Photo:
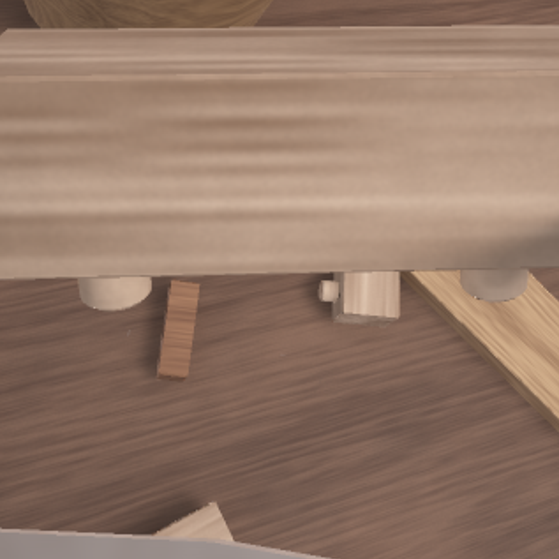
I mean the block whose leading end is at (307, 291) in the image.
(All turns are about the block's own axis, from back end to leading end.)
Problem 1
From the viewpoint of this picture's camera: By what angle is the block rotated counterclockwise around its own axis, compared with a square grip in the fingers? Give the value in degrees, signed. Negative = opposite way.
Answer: 1.7

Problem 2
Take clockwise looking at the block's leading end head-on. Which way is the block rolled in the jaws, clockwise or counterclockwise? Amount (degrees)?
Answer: 1.7° clockwise
